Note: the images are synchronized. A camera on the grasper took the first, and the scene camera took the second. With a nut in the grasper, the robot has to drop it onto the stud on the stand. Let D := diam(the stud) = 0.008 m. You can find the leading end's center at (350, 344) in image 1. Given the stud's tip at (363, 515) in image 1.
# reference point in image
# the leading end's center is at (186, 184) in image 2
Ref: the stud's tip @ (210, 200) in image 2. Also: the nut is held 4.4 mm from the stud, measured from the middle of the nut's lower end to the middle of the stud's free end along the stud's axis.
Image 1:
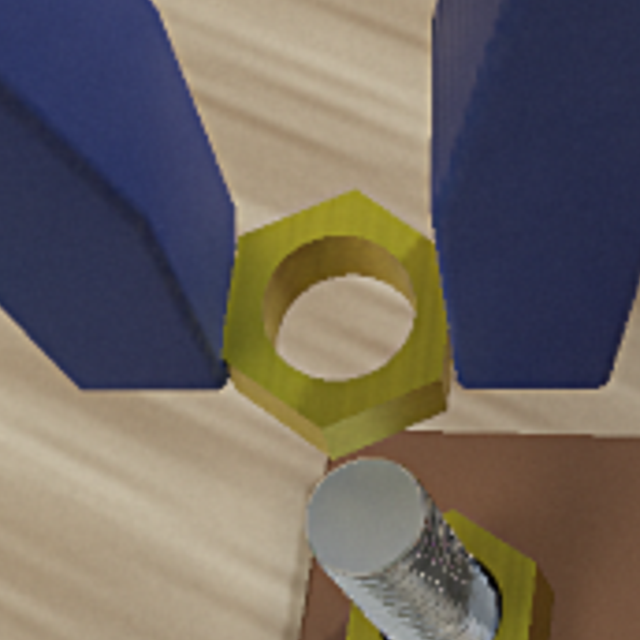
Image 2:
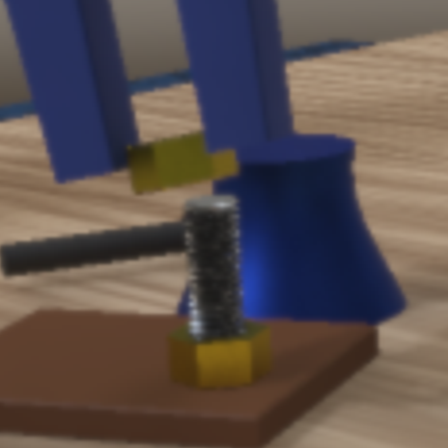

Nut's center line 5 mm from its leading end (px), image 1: (341, 316)
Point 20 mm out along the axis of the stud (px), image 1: (258, 384)
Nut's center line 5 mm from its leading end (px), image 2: (179, 149)
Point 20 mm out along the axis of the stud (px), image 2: (201, 62)
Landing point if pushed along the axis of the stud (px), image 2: (188, 215)
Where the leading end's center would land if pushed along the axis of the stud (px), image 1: (369, 373)

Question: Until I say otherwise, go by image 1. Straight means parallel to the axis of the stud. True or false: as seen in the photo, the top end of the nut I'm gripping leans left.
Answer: False

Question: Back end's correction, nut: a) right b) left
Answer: b

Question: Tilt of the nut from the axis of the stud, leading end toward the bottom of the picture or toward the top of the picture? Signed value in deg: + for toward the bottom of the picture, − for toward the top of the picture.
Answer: -6

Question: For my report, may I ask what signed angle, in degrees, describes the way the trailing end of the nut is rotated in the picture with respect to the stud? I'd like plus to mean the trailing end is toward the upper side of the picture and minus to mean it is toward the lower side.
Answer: -6°

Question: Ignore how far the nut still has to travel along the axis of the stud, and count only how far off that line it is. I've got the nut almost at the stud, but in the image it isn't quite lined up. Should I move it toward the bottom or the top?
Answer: bottom

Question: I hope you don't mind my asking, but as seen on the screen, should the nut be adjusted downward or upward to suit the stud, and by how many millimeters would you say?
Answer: Downward, 9.4 mm
